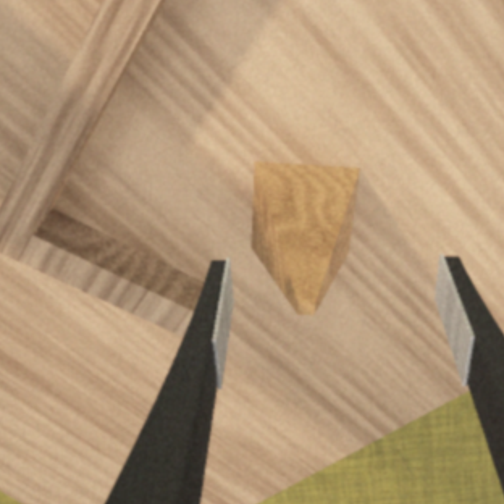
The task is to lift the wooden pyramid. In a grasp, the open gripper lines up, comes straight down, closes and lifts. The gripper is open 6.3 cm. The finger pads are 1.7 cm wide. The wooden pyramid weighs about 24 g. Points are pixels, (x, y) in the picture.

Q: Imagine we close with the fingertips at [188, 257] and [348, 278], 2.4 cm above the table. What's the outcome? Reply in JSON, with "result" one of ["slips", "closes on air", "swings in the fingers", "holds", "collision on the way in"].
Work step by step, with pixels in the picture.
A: Way in: clear.
The fingers overlap it by 2.8 cm from their tips.
Width at the pads: 2.7 cm
Once gripped, the pads press on it about 20° from head-on.
Weight: about 24 g
Center of mass: [304, 232], 0.9 cm horizontally from the middle of where it's gripped
The pads can hold that.
Answer: {"result": "holds"}
